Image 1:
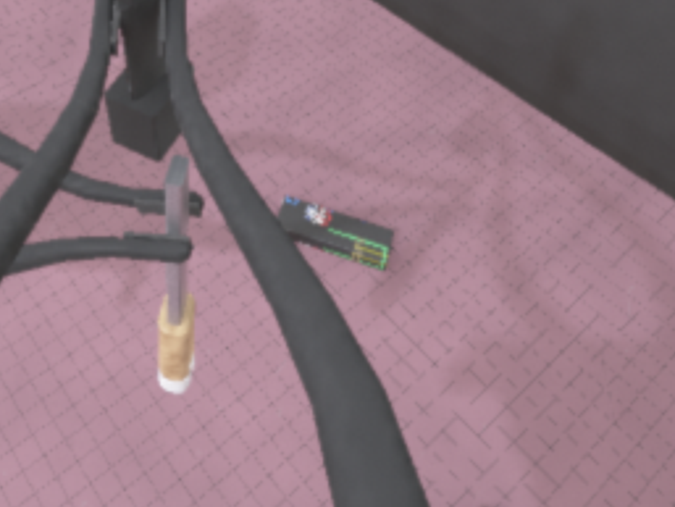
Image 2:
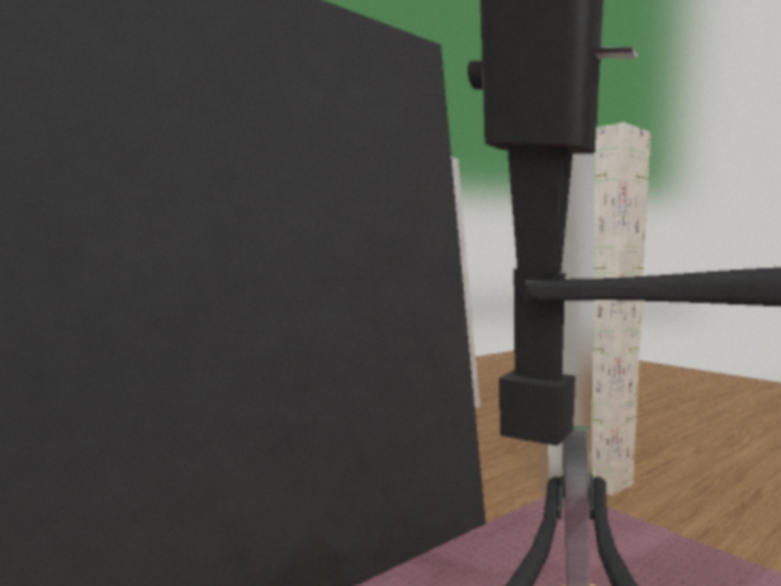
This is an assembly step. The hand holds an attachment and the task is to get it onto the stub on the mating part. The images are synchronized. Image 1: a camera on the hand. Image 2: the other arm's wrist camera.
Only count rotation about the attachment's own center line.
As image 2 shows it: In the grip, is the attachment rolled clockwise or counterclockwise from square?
Clockwise

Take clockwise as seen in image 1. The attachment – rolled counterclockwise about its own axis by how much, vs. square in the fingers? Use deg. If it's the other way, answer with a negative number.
-31
